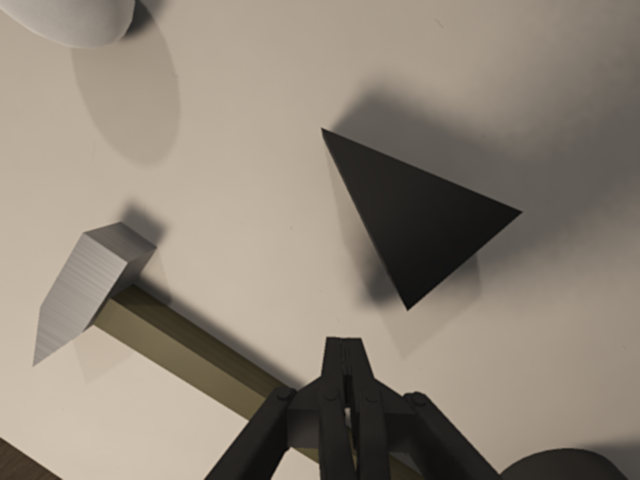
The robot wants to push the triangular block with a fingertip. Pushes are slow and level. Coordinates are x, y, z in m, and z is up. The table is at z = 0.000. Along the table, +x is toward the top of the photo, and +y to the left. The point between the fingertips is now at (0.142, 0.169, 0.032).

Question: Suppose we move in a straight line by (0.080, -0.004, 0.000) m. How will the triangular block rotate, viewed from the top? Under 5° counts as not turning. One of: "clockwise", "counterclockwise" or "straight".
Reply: clockwise

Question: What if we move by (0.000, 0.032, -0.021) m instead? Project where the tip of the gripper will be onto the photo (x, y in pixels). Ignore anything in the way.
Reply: (279, 323)

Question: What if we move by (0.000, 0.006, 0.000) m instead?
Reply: (329, 352)

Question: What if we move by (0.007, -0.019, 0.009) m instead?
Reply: (390, 355)

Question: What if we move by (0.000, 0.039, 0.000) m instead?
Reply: (256, 351)
